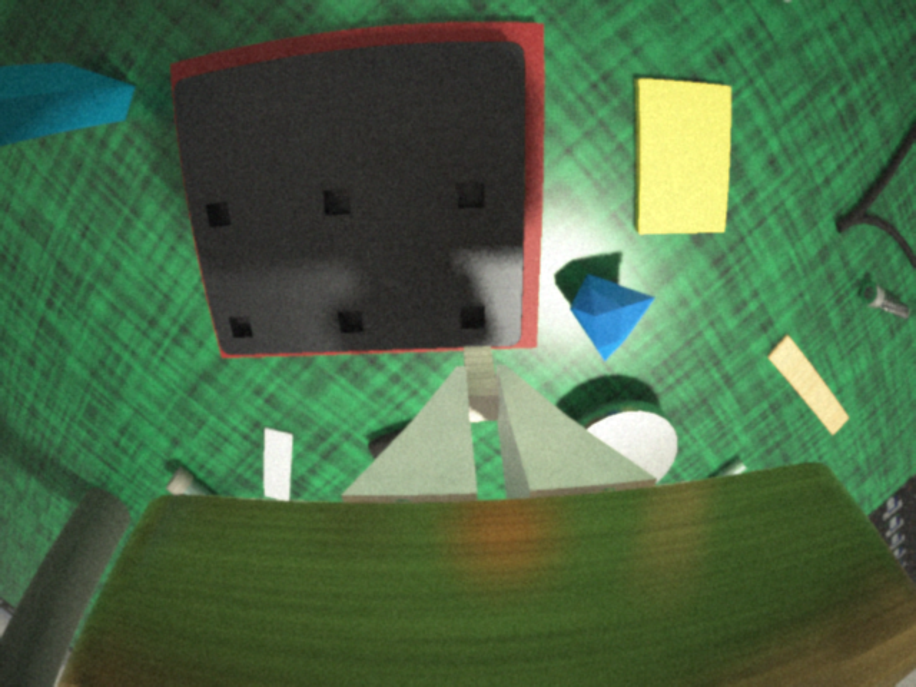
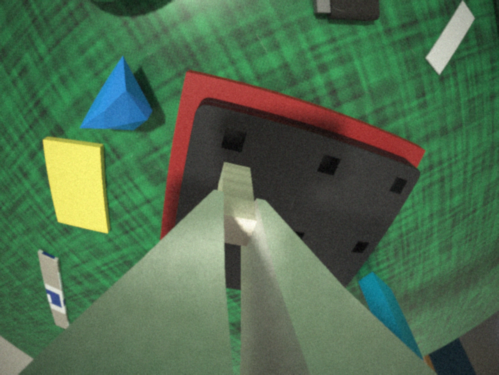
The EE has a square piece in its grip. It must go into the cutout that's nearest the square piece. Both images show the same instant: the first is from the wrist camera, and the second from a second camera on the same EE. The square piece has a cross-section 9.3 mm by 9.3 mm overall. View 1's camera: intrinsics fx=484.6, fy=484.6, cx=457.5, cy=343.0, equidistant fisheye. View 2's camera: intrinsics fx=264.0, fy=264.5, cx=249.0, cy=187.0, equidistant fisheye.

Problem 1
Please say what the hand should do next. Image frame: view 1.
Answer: It's lined up and straight, so slide it straight in.
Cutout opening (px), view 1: [472, 318]
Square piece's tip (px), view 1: [477, 358]
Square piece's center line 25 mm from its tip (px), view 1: [481, 399]
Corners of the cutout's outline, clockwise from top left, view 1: [460, 307], [484, 306], [484, 328], [460, 329]
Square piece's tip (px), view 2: [233, 176]
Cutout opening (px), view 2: [233, 140]
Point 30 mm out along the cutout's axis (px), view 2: [234, 170]
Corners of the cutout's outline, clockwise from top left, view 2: [225, 128], [246, 133], [241, 152], [220, 148]
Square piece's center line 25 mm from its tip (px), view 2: [234, 220]
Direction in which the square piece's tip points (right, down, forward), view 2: [-0.06, -0.52, 0.85]
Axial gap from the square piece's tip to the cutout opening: 34 mm
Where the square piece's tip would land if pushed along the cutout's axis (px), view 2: [233, 141]
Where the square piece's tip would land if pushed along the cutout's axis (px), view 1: [472, 317]
